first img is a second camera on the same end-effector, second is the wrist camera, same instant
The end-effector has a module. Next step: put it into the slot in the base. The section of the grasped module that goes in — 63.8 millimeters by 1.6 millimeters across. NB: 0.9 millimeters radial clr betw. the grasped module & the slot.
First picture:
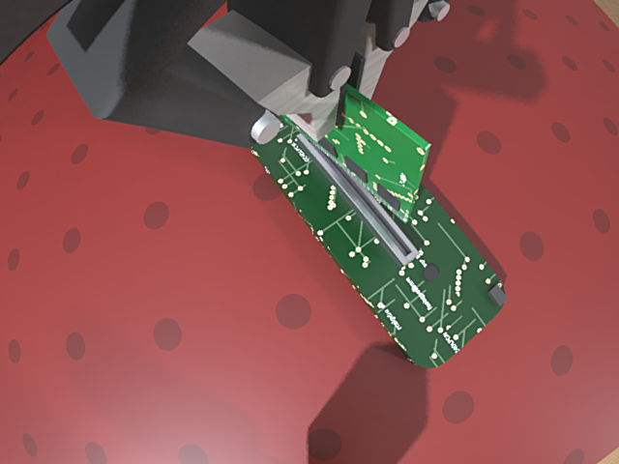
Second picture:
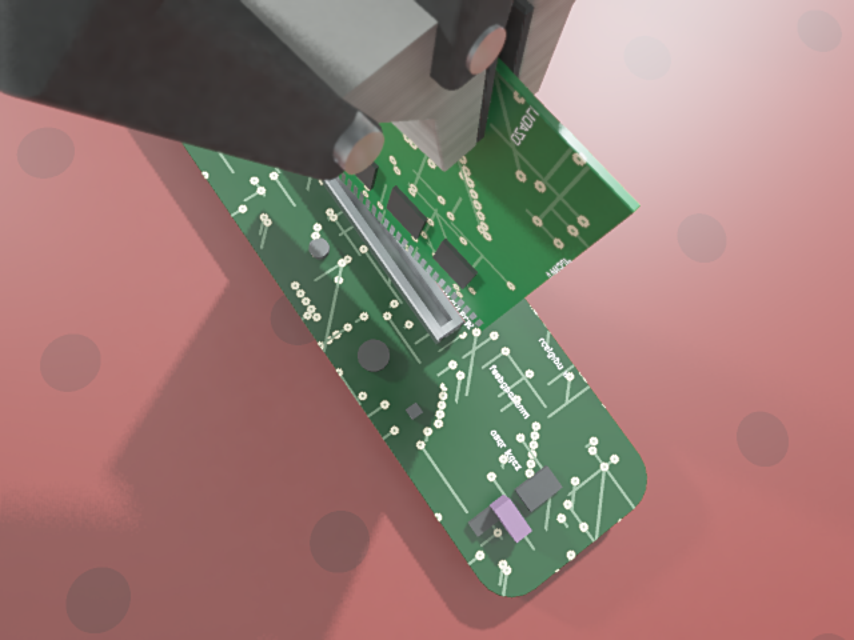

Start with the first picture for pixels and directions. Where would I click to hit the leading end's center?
[342, 165]
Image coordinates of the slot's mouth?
[355, 188]
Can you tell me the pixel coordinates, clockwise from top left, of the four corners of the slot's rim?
[303, 135], [310, 131], [412, 251], [405, 257]
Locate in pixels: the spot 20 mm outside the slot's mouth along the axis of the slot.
[358, 163]
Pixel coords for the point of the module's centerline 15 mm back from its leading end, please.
[337, 148]
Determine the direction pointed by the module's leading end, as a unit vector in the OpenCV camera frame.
[0.21, 0.20, 0.96]
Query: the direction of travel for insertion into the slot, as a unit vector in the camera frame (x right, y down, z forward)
[0.07, 0.30, 0.95]
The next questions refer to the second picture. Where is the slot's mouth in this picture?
[367, 212]
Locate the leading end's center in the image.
[387, 225]
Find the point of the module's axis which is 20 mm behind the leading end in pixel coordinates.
[402, 180]
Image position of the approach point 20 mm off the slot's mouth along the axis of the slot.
[363, 177]
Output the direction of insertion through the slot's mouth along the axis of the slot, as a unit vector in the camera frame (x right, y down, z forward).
[-0.07, 0.16, 0.98]
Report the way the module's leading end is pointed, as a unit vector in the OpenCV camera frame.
[-0.22, 0.26, 0.94]
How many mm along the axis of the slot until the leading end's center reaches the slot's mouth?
8.1 mm
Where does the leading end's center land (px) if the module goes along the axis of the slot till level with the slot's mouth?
[387, 236]
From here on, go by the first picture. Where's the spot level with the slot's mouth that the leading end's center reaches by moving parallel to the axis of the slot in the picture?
[342, 175]
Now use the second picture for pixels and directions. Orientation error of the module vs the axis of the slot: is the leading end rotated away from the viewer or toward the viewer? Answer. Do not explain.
Toward
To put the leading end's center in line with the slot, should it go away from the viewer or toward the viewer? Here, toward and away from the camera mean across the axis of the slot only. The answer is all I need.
Away
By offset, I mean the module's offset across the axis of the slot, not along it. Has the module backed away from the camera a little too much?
No
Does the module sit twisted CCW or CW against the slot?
It sits twisted 8° CCW.
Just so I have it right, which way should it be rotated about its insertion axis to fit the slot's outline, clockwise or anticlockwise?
Clockwise
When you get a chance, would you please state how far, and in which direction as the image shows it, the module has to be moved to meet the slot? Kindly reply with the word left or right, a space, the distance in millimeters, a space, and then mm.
left 4.2 mm
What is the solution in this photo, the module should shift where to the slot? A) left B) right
A
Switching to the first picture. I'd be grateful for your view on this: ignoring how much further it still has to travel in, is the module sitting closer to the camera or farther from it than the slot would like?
farther
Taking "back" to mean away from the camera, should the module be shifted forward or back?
forward
